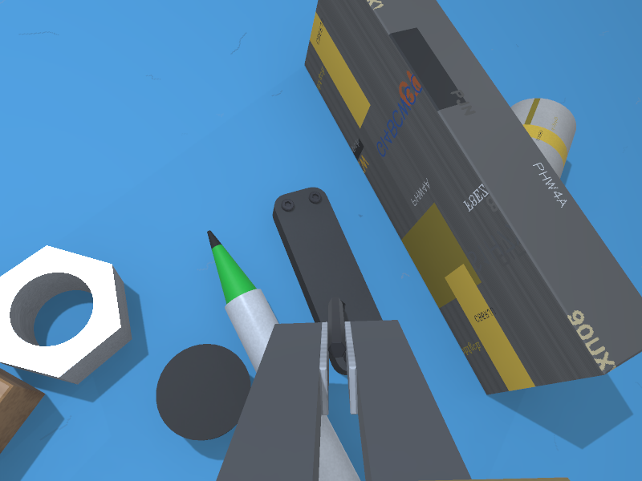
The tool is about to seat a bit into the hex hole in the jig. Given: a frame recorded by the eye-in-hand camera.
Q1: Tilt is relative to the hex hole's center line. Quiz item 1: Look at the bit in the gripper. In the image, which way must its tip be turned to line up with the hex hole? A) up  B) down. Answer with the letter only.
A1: B

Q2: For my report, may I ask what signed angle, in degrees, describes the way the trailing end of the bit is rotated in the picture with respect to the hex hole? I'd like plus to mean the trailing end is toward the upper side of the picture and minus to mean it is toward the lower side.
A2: -31.1°

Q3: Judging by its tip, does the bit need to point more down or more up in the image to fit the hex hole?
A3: down

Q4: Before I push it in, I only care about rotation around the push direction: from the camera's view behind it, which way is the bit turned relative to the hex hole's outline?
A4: Clockwise

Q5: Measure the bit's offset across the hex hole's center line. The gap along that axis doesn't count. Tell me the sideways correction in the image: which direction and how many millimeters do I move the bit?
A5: Right, 3 mm

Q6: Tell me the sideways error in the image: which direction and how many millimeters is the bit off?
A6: Left, 3 mm

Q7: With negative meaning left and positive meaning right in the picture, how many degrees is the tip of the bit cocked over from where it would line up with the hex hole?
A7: 10.4°

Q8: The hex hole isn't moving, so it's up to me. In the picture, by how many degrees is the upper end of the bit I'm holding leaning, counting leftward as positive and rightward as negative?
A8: 10.4°
